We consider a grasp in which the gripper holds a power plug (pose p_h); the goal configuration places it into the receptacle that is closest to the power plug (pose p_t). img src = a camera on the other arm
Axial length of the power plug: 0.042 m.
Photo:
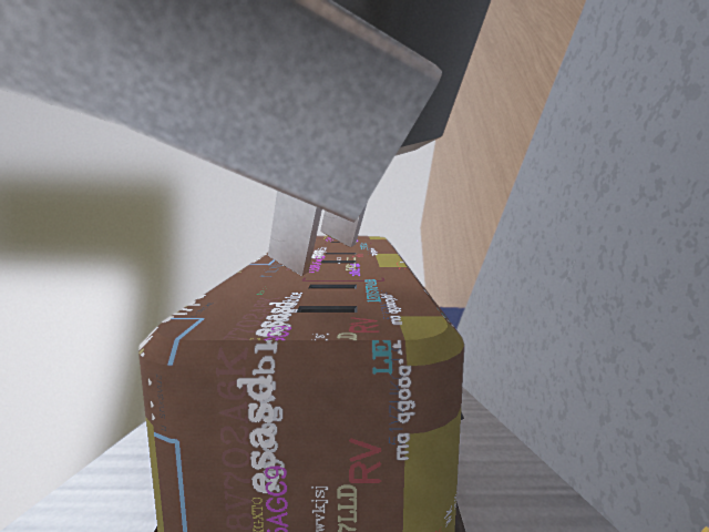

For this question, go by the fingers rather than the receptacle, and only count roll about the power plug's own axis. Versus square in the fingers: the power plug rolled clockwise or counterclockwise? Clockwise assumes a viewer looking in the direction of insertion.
Clockwise
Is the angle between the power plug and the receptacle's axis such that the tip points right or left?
Left
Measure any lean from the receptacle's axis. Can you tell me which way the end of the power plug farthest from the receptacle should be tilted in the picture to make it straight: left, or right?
Left
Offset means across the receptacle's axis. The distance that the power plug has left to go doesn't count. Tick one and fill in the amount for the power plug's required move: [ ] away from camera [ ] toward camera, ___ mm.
Toward camera, 3.6 mm
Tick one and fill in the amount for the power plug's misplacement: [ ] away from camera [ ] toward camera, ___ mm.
Away from camera, 3.6 mm
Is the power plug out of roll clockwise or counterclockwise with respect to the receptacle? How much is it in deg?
Clockwise, 29.5°
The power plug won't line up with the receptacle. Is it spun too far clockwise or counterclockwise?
It's spun 29.5° too far clockwise.
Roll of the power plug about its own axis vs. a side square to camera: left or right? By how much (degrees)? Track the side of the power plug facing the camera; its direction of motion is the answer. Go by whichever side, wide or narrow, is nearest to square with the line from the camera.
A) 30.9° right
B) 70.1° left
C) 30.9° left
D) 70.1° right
C
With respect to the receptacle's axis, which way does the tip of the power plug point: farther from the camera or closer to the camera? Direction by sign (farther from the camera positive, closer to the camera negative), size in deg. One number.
+23.0
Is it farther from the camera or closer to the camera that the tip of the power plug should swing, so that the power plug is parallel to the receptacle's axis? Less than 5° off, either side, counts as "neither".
Closer
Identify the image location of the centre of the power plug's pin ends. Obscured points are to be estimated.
[314, 251]
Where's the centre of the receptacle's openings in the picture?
[330, 296]
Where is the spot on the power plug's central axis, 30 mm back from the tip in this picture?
[363, 30]
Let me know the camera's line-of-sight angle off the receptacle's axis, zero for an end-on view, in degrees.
75.1°
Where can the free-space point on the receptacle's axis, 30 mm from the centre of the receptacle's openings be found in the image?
[328, 80]
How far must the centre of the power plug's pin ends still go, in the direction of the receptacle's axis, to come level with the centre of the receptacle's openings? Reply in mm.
6.2 mm
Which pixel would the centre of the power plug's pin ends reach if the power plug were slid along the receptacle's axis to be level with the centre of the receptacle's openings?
[315, 291]
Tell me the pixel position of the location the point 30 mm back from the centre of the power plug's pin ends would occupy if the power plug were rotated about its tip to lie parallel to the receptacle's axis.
[310, 39]
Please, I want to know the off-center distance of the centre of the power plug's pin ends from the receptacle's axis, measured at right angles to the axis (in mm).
4.3 mm
